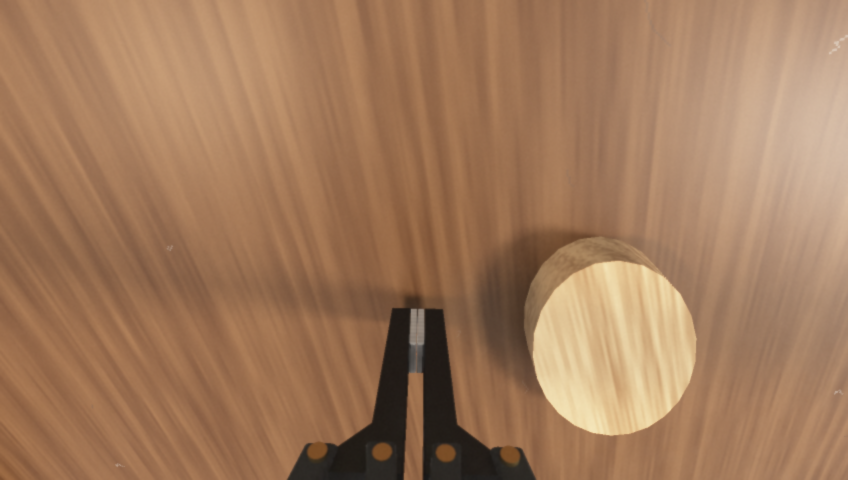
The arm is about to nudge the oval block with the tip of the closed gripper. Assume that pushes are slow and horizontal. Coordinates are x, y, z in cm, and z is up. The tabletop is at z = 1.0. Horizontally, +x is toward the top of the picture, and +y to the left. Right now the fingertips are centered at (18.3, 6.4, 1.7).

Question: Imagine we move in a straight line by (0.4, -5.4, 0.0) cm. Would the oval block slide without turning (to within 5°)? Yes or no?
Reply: No

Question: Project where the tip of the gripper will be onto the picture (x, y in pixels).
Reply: (568, 314)

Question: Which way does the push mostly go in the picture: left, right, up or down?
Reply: right

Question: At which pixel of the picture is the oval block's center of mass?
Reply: (606, 343)

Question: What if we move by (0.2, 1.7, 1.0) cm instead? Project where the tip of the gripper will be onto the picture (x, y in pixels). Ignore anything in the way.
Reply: (368, 336)

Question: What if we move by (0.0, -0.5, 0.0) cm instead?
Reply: (431, 322)
